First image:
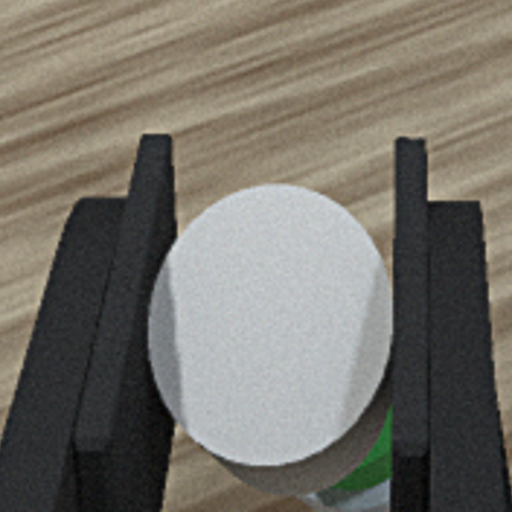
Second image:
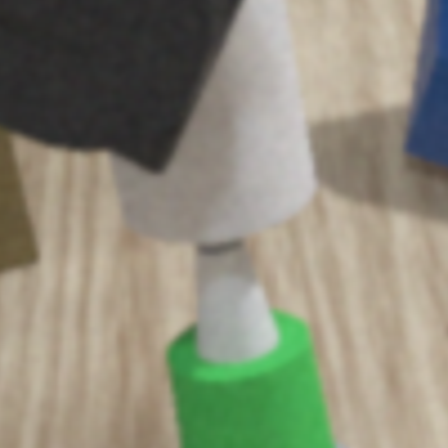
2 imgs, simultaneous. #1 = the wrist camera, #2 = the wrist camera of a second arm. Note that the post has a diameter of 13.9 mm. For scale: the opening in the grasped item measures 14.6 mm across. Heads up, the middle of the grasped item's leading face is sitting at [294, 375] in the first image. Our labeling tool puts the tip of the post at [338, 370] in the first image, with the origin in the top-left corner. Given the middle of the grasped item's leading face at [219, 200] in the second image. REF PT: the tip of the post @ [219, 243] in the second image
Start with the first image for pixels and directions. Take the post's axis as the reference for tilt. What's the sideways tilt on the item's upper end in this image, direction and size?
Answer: Right, 2°
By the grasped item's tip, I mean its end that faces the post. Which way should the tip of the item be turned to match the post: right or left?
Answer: Right
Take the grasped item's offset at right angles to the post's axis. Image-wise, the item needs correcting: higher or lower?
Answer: Higher
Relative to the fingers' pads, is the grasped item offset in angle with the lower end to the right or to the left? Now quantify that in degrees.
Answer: 0 degrees
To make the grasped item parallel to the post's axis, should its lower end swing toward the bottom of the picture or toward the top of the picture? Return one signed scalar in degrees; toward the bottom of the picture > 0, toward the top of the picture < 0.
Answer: 0
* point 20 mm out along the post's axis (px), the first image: [321, 333]
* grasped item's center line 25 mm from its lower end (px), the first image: [275, 328]
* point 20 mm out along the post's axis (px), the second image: [176, 17]
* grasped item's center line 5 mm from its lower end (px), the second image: [209, 146]
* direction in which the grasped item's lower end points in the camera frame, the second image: [0.10, 0.86, 0.51]
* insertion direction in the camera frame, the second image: [0.09, 0.87, 0.48]
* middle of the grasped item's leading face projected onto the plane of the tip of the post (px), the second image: [224, 225]
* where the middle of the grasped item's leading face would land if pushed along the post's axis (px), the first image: [296, 379]
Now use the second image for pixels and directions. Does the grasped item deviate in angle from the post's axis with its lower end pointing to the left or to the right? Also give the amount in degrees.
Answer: right, 1 degree
